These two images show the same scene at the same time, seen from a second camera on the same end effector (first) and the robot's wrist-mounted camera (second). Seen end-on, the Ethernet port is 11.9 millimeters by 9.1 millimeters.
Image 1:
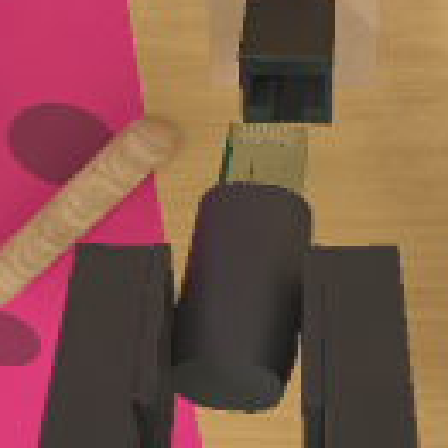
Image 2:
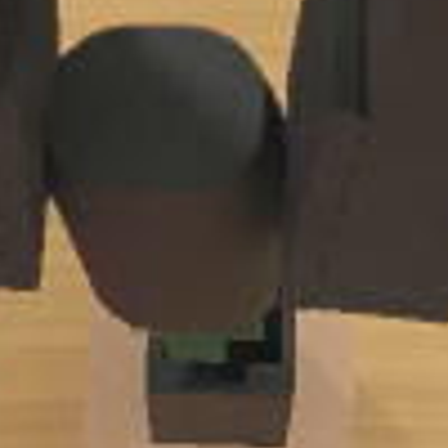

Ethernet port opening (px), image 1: x=286, y=92
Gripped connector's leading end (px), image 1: x=269, y=139
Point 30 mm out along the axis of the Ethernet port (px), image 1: x=273, y=232
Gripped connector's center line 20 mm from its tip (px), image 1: x=251, y=242
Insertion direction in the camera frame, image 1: [0.05, -0.56, 0.83]
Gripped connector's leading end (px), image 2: x=200, y=305
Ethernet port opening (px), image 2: x=221, y=328
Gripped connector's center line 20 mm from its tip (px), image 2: x=183, y=230
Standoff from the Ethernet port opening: 9.5 mm
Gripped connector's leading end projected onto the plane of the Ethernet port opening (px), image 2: x=200, y=340
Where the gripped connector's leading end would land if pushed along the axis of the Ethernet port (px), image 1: x=273, y=98

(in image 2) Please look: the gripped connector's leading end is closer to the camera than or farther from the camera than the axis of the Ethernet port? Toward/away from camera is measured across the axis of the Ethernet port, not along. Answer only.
Closer

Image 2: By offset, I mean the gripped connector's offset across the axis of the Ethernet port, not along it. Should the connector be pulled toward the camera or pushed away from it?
pushed

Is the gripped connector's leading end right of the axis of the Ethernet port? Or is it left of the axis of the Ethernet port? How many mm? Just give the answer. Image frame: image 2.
2.0 mm left

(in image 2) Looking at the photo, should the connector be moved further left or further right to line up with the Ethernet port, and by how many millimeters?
Further right, 2.0 mm

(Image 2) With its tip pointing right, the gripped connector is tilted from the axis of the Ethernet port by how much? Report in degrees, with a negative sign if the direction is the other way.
3

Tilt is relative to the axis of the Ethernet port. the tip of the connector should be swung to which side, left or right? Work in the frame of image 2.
left

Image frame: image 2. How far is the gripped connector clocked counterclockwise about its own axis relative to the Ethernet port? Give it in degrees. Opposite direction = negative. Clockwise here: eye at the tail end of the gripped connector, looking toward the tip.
-1

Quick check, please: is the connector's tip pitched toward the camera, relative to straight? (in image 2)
No

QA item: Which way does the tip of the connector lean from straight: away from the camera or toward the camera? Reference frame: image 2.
The tip leans 4° away from the camera.
